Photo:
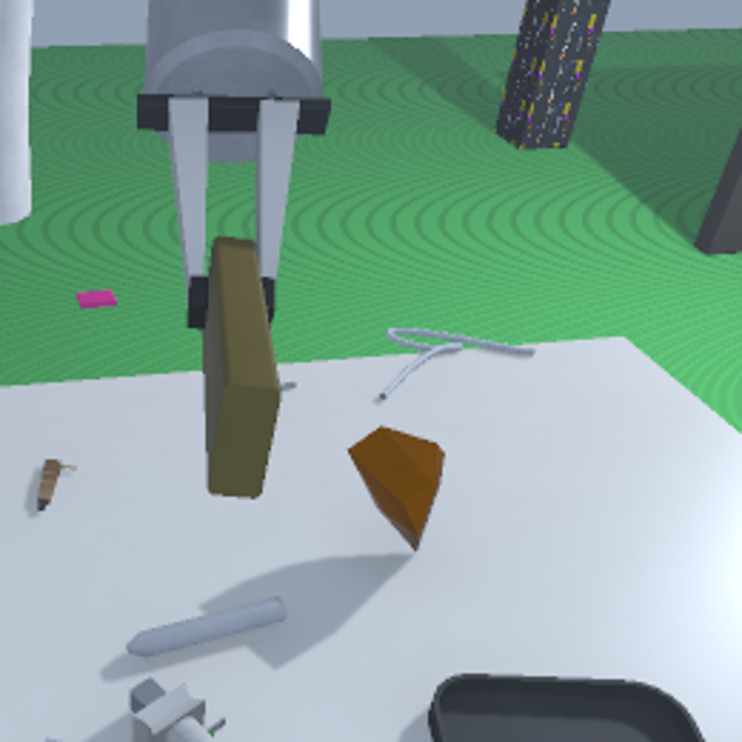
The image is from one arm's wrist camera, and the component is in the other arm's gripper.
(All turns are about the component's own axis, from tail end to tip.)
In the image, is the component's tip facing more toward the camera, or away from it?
Toward
